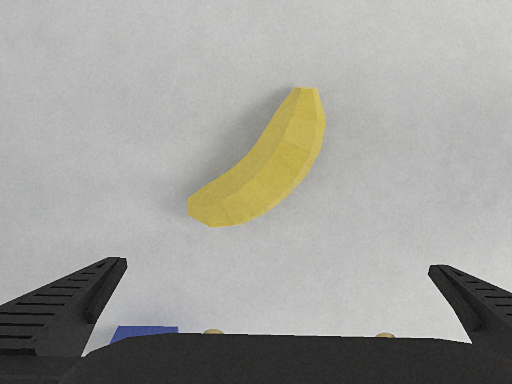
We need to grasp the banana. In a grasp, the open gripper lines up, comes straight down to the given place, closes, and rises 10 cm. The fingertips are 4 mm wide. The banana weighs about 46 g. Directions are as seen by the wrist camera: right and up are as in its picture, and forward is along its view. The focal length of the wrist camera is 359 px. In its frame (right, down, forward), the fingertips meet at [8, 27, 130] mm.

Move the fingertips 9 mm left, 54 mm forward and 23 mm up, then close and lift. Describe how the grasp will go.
It slips out of the fingers as they lift.

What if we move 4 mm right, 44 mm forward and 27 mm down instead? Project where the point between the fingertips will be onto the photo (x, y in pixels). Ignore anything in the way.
[281, 302]

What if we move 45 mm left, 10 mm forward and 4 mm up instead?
[161, 249]
